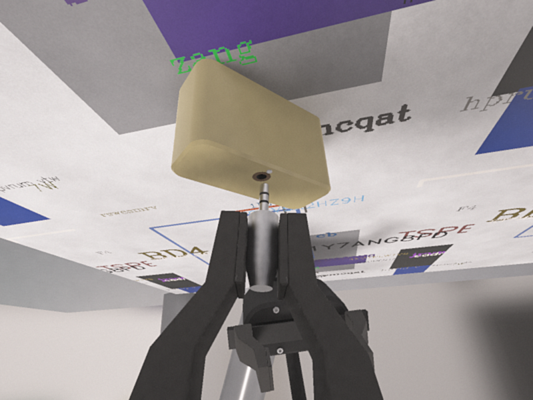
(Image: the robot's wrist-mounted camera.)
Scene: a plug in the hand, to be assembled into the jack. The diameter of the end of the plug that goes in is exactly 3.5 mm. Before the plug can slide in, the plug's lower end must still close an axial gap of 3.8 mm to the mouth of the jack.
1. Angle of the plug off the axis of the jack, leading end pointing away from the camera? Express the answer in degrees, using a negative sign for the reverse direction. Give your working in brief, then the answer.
Leading end at (264, 184)
30 mm back along its center line: (262, 261)
If it were straight, that would be at (268, 265)
The difference has a component of 2.8 px nearer to the camera
At about 0.81 px/mm, that's 2.8 / 0.81 = 3.5 mm
Its tail end leans asin(3.5 / 30) = 7° that way, so its leading end points further from the camera
So: +7
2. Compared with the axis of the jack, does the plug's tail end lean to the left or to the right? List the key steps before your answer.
Leading end at (264, 184)
30 mm back along its center line: (262, 261)
If it were straight, that would be at (268, 265)
The difference has a component of 6.3 px to the left
At about 3.12 px/mm, that's 6.3 / 3.12 = 2.0 mm
Its tail end leans asin(2.0 / 30) = 4° that way, so its leading end points to the right
So: left
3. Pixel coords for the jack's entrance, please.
(261, 176)
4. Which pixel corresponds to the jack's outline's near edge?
(261, 173)
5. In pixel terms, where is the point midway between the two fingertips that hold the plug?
(263, 223)
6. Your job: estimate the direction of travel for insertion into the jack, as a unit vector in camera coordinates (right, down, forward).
[-0.04, -0.90, 0.44]
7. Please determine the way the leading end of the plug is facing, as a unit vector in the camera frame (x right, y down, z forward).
[0.03, -0.84, 0.55]
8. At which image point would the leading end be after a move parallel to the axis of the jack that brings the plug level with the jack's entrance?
(264, 176)
